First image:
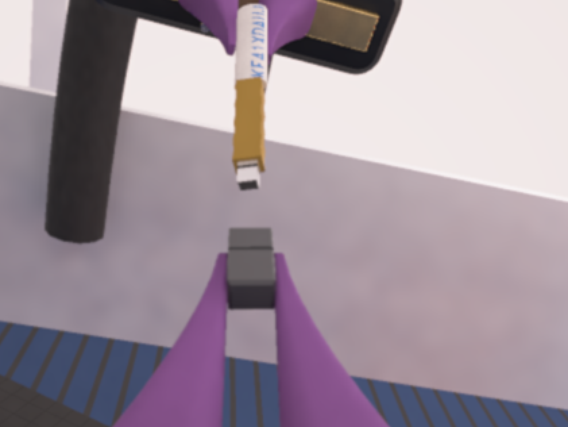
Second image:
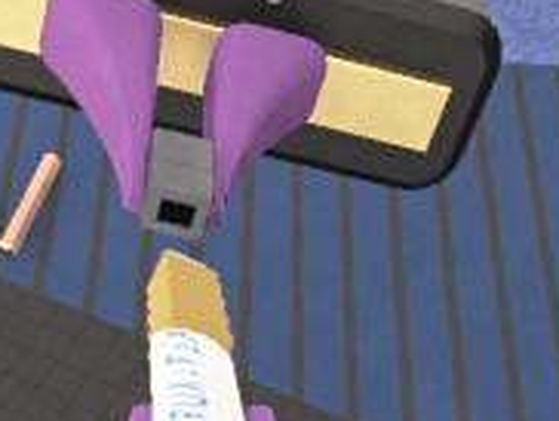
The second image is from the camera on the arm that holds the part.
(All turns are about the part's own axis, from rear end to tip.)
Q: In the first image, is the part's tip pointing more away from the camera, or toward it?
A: toward
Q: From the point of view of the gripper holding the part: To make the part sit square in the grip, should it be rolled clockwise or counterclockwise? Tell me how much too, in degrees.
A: counterclockwise, 25°
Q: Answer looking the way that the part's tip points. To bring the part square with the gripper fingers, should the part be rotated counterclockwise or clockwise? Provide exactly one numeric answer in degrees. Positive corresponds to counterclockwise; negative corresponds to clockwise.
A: 25
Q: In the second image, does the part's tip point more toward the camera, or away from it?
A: away
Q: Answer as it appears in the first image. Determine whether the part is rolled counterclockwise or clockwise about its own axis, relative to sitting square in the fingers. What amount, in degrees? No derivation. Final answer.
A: counterclockwise, 25°
